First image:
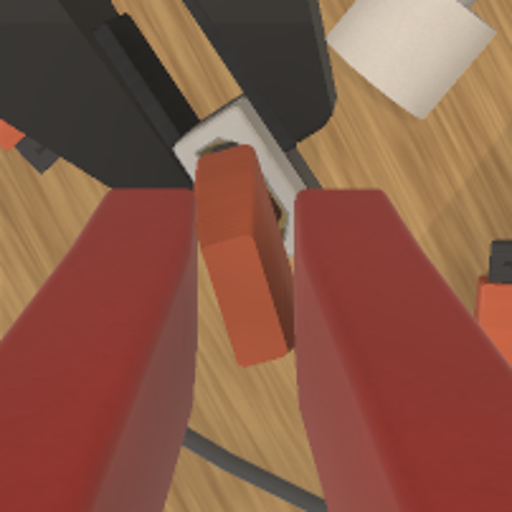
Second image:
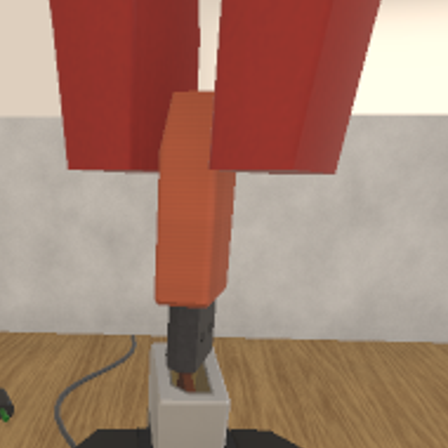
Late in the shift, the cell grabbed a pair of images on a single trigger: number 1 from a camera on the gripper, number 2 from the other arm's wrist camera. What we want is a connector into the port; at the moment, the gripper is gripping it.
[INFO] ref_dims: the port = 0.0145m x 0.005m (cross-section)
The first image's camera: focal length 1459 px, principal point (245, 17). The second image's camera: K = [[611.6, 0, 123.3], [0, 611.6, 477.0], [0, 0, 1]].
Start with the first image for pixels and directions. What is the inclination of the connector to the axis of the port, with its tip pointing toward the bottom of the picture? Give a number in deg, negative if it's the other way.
-9

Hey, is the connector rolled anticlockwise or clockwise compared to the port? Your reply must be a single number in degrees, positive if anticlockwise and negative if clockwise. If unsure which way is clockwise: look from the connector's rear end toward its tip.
-18

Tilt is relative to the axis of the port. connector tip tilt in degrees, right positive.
-6
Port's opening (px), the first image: (247, 191)
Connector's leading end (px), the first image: (245, 193)
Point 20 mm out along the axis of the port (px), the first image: (228, 224)
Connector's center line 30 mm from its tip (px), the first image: (245, 292)
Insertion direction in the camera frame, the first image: [0.10, -0.06, 0.99]
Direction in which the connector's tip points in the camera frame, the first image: [0.00, -0.22, 0.98]
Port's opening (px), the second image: (187, 369)
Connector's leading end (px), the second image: (188, 360)
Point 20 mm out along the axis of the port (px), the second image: (199, 225)
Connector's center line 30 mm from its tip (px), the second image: (203, 121)
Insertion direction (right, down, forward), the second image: [-0.02, 0.81, 0.59]
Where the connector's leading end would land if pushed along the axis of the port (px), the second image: (188, 369)
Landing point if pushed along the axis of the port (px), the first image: (246, 191)
